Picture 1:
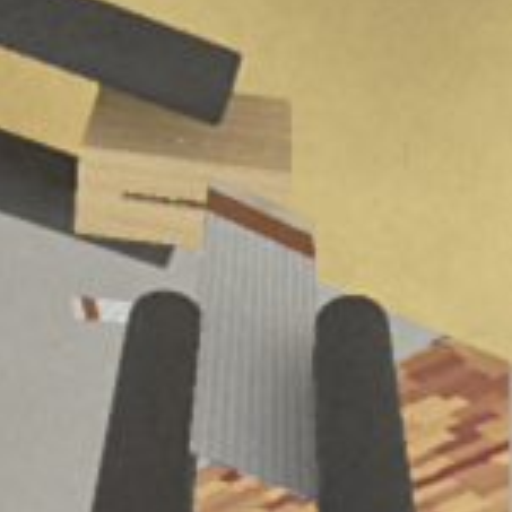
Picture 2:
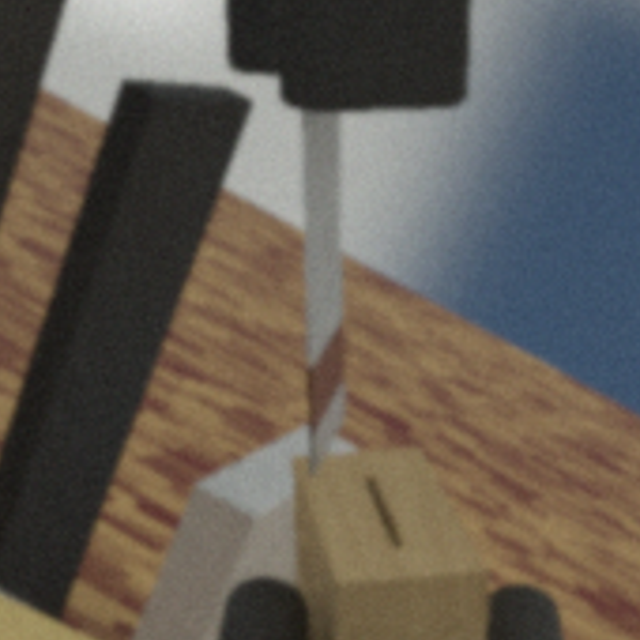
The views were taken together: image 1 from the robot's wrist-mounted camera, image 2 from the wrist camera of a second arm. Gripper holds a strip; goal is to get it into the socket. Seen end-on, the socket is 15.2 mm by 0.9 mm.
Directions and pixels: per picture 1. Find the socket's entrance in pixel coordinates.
(182, 203)

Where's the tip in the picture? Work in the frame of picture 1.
(261, 198)

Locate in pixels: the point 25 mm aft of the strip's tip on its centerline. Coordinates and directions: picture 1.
(259, 303)

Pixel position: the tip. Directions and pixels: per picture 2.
(327, 446)

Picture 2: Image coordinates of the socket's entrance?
(382, 508)

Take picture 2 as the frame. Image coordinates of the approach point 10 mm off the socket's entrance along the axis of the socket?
(382, 401)

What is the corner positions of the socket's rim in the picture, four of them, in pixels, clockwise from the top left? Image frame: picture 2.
(362, 475), (371, 475), (404, 545), (394, 546)

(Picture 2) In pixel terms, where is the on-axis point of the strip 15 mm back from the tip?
(325, 286)

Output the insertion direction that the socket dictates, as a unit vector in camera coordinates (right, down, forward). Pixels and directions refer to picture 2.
[-0.02, 0.87, 0.50]

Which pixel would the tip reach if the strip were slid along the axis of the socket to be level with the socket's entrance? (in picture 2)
(328, 468)

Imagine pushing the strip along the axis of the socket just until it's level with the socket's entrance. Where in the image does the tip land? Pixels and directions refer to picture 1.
(261, 190)

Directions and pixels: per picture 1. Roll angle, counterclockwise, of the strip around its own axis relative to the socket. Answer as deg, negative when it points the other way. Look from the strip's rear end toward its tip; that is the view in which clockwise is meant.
-20

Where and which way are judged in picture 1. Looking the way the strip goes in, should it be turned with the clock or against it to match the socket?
Against it

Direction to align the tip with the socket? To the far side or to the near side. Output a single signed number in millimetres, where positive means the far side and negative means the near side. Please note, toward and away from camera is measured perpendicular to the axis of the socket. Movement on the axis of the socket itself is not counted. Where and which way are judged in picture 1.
3

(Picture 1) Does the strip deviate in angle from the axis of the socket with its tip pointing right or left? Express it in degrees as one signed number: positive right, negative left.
0

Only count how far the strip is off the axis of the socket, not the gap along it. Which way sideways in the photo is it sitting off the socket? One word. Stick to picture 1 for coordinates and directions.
right

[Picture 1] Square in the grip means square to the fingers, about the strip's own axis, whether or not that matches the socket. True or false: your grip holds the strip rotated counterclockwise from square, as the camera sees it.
False

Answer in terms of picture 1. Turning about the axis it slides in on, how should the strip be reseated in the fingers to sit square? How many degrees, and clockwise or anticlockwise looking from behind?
26 degrees anticlockwise
